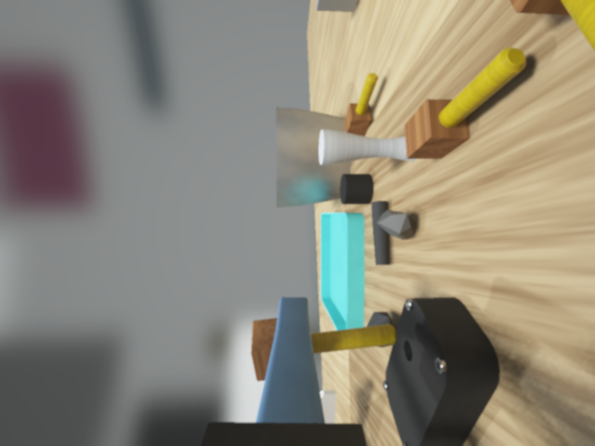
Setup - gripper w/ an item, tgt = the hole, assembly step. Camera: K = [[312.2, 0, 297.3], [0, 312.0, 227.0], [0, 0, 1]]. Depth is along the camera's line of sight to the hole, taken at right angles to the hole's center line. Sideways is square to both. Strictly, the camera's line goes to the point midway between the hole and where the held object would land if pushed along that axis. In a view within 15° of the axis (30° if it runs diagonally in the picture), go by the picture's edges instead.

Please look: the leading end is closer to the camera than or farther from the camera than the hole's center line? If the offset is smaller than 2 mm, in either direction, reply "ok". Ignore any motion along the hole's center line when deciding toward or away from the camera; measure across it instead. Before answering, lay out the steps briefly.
Leading end at (394, 333), hole at (407, 350)
Gap along the axis ≈ 9.5 mm
Pushed straight in, it lands at (415, 333)
Its miss has a component of 10.4 px closer to the camera
Scale that way ≈ 0.88 px/mm
Offset = 10.4 / 0.88 = 11.8 mm
=> Closer
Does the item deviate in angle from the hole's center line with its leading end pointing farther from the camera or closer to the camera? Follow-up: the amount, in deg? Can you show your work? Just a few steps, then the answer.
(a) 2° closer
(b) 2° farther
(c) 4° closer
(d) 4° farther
If it were straight, the item would be seen about 70° from end-on
It's seen about 74° from end-on
Its rear end leans 74 - 70 = 4° farther from the camera, so its leading end points closer to the camera
=> c
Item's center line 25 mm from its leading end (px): (338, 340)
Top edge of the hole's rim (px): (406, 340)
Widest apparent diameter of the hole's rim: 21 px
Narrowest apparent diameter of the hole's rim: 7 px
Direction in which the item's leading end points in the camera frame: [0.99, -0.10, 0.04]
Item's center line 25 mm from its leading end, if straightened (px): (338, 335)
